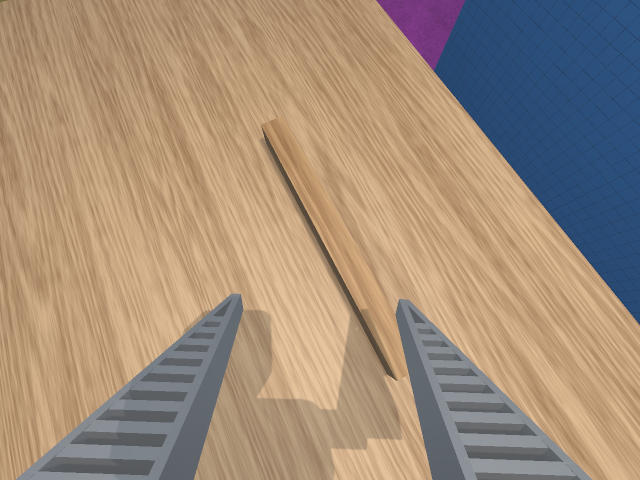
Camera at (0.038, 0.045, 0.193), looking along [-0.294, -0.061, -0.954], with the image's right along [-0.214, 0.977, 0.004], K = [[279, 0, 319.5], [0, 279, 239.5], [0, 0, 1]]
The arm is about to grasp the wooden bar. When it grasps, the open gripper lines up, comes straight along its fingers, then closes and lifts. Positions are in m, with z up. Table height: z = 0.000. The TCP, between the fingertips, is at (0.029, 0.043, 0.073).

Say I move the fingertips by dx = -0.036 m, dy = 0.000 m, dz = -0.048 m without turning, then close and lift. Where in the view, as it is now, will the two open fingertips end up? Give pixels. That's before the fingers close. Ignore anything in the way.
(279, 250) and (383, 253)

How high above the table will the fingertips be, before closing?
0.025 m

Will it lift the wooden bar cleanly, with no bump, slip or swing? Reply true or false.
false
